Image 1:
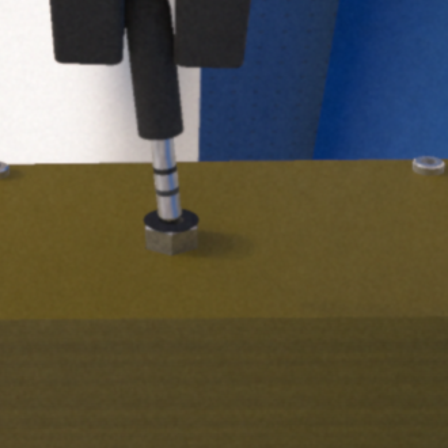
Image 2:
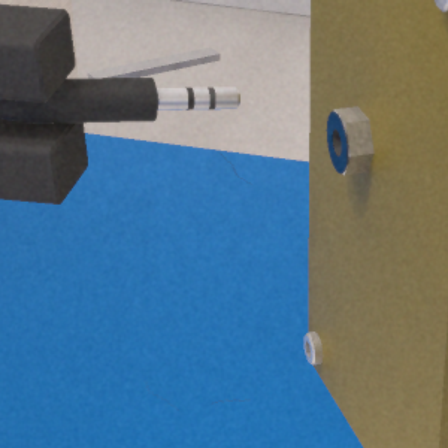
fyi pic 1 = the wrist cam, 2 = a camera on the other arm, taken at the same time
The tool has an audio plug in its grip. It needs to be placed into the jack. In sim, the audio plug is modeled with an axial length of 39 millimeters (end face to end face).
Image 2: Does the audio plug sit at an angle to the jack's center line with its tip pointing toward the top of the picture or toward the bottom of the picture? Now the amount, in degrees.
Down, 5°

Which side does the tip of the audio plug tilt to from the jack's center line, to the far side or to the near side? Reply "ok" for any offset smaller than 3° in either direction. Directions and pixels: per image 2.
ok

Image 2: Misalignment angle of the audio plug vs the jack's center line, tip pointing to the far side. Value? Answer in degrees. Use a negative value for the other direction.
1

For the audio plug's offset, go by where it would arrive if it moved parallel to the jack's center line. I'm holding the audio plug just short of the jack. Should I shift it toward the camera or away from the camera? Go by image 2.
I should shift it toward the camera.

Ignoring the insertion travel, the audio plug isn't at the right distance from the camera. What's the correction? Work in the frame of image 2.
Bring it closer to the camera.

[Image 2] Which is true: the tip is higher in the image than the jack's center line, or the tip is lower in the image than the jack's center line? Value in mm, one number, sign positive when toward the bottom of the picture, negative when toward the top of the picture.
-9

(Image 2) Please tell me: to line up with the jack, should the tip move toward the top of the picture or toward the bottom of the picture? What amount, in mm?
Down, 9 mm
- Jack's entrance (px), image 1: (171, 219)
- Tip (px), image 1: (170, 216)
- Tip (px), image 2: (238, 98)
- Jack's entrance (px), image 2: (337, 142)
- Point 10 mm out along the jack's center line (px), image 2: (275, 150)
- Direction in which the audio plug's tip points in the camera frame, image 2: [0.91, -0.10, 0.40]
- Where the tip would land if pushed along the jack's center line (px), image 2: (297, 91)
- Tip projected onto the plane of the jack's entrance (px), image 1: (171, 275)
